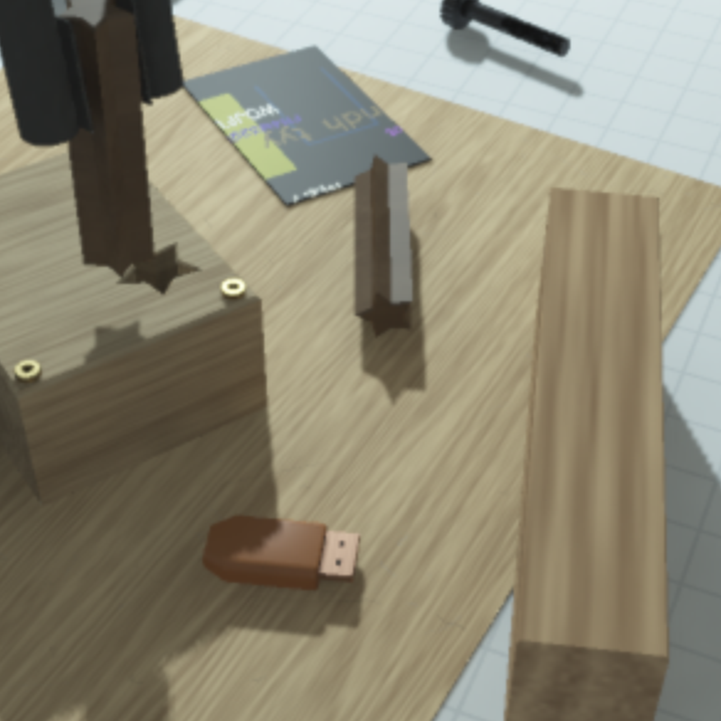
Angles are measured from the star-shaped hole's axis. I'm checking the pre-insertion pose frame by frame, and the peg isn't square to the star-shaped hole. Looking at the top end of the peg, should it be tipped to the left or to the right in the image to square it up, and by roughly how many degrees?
To the left, about 2°
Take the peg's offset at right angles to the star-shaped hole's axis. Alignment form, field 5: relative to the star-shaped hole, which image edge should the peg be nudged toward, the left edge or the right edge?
Right edge
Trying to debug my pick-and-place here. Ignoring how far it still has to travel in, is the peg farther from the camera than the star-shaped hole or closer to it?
Closer
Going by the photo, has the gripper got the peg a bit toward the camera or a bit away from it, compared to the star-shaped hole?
A bit toward the camera, 7.9 mm.
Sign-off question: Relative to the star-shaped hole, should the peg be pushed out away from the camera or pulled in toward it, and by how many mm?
Out away from the camera, 7.9 mm
